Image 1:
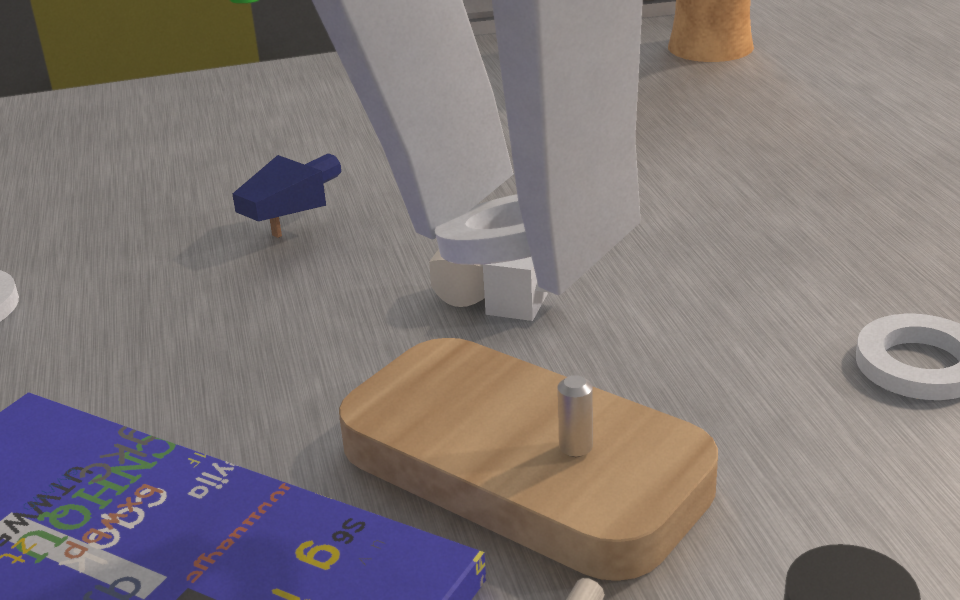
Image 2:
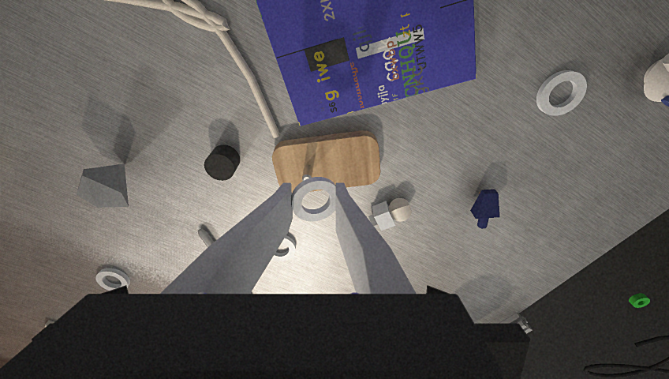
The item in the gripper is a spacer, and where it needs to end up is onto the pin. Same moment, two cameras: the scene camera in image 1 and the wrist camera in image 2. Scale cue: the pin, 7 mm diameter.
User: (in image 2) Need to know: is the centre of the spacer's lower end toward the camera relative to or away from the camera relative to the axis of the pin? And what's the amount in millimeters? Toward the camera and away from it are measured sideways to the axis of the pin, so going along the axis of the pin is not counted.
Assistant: 7.5 mm toward
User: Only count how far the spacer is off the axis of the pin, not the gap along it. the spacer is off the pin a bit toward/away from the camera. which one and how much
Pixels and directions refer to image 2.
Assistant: toward, 7.5 mm
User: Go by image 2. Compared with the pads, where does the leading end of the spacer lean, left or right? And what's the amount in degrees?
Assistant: Can't tell exactly from this view: probably between 34° left and 4° left. I'd look again from closer, or from another side.
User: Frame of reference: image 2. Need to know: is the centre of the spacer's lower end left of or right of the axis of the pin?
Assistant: right
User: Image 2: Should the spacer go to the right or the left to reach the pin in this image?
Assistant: The left
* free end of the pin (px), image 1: (574, 381)
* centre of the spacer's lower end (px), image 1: (518, 237)
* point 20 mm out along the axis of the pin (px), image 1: (573, 295)
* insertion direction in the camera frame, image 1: [0.05, 0.85, 0.52]
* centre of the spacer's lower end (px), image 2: (314, 197)
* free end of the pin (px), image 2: (306, 179)
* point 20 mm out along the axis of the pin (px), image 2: (304, 195)
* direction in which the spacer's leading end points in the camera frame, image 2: [-0.28, -0.55, 0.79]
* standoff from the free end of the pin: 32.5 mm
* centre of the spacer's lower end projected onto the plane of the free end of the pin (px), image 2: (317, 171)
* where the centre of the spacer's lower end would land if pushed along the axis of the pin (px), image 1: (524, 381)
